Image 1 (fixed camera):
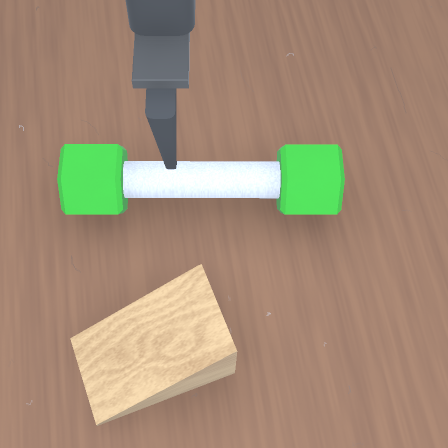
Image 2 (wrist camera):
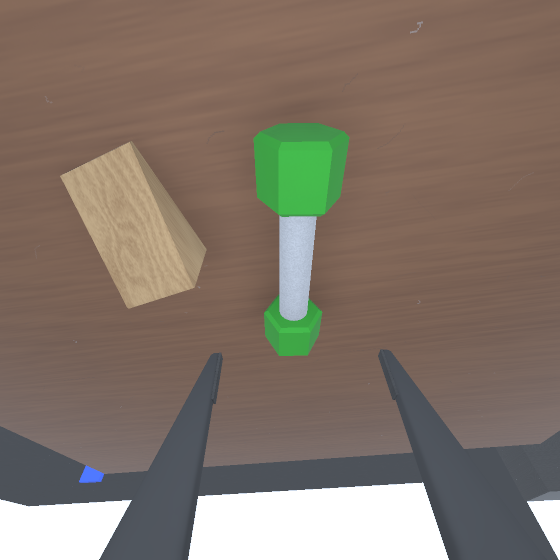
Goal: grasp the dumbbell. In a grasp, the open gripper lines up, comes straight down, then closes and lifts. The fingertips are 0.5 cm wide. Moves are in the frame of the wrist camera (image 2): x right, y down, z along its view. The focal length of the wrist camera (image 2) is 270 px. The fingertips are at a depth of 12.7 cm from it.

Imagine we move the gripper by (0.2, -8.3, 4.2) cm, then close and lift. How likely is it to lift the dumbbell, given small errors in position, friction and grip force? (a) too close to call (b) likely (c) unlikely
a

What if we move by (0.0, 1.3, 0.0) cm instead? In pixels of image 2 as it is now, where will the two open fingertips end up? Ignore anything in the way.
(223, 383) and (379, 379)

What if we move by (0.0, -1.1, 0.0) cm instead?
(222, 331) and (378, 328)
